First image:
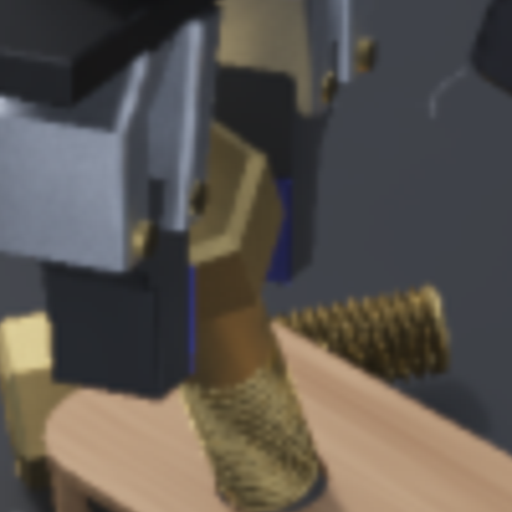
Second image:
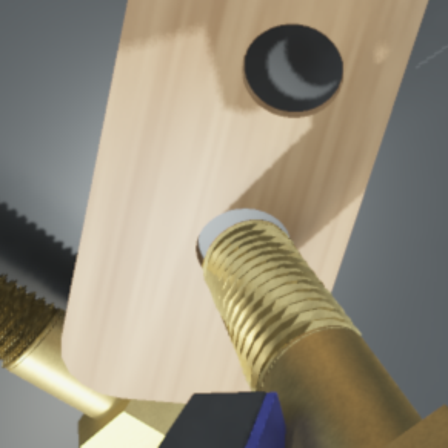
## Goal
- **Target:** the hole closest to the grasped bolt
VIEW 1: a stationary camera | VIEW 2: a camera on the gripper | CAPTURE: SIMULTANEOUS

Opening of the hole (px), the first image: (271, 479)
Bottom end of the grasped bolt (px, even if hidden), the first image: (267, 468)
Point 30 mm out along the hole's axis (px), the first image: (257, 317)
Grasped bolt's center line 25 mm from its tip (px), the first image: (233, 381)
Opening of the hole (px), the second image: (244, 248)
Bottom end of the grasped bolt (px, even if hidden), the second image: (247, 257)
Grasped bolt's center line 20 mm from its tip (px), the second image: (281, 316)
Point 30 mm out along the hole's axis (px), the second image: (217, 372)
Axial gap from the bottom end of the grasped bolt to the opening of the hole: 2.8 mm
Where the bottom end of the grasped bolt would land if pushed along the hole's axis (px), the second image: (249, 248)
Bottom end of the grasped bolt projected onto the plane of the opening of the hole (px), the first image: (269, 483)
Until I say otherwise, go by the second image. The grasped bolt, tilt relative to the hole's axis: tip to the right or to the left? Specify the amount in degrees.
19.9° left
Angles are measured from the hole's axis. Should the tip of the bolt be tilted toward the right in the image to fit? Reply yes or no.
yes
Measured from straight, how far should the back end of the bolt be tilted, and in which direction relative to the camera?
8.8°, away from the camera
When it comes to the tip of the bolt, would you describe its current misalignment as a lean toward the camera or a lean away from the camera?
Away
